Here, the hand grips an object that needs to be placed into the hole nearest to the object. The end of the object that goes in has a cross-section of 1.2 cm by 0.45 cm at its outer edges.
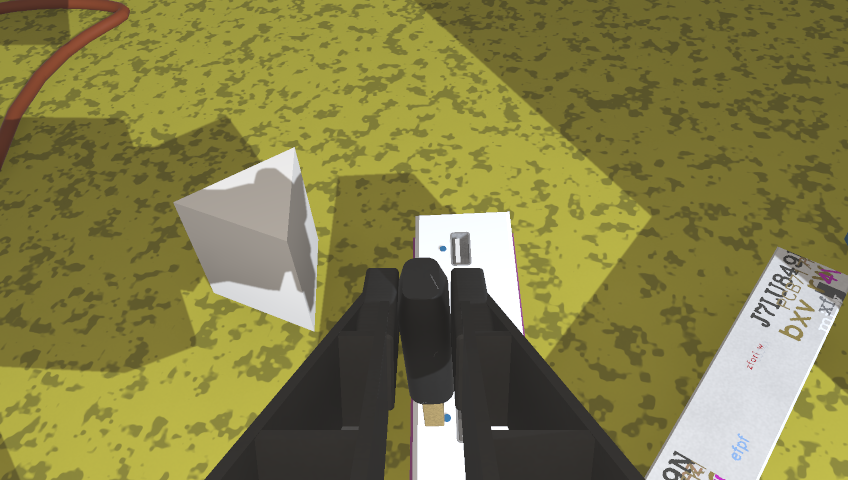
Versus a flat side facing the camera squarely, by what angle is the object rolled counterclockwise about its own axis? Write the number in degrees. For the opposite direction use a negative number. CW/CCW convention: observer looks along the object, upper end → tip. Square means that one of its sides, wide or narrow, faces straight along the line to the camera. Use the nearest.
-5
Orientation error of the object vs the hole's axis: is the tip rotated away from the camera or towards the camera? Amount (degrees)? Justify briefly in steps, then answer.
If it were straight, the object would be seen about 30° from end-on
It's seen about 30° from end-on
Its upper end leans 30 - 30 = 0°
Answer: 0°
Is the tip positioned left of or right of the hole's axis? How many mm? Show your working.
Tip at (434, 403), hole at (468, 417)
Gap along the axis ≈ 11.7 mm
Pushed straight in, it lands at (437, 427)
Its miss has a component of 31.9 px left
Scale that way ≈ 4.02 px/mm
Offset = 31.9 / 4.02 = 7.9 mm
Answer: 7.9 mm left
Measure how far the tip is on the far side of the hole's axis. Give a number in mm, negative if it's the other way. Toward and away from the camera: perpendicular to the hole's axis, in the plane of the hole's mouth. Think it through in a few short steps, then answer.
Tip at (434, 403), hole at (468, 417)
Gap along the axis ≈ 11.7 mm
Pushed straight in, it lands at (437, 427)
Its miss has a component of 7.7 px towards the camera
Scale that way ≈ 3.65 px/mm
Offset = 7.7 / 3.65 = 2.1 mm
Answer: -2.1
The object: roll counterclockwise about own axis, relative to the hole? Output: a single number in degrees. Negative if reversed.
0
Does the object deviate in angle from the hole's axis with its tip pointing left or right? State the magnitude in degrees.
0°
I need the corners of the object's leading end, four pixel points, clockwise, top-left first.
(425, 381), (443, 381), (444, 426), (425, 427)
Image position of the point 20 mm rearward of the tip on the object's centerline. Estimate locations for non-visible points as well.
(429, 356)
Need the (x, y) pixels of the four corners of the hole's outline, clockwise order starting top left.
(457, 395), (477, 395), (479, 440), (458, 441)
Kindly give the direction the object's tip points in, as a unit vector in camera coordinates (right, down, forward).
[0.06, 0.68, 0.73]
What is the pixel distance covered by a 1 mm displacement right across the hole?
4.0
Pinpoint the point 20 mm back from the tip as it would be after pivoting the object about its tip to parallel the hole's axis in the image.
(429, 356)
